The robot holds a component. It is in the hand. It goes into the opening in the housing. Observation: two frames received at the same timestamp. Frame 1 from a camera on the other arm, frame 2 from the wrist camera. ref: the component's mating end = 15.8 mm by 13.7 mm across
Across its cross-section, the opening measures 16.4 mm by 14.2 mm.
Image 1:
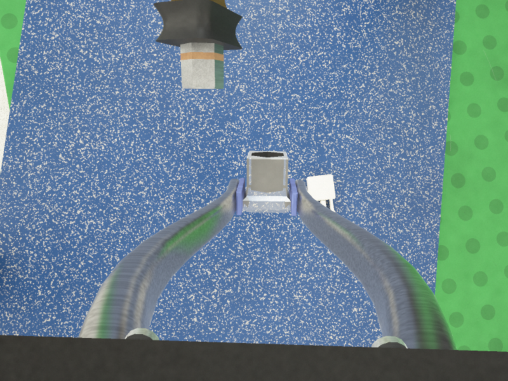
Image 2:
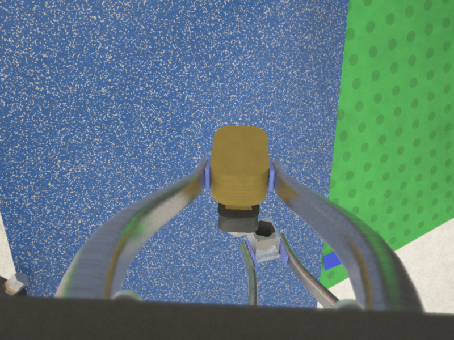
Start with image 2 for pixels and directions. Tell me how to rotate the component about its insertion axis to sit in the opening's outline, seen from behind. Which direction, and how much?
Counterclockwise, 18 degrees

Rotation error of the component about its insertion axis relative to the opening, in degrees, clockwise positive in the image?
+18

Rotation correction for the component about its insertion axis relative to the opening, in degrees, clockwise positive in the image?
-18

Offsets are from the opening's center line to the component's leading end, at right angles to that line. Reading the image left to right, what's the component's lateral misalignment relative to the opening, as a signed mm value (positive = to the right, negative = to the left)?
-17 mm

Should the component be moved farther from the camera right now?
Yes
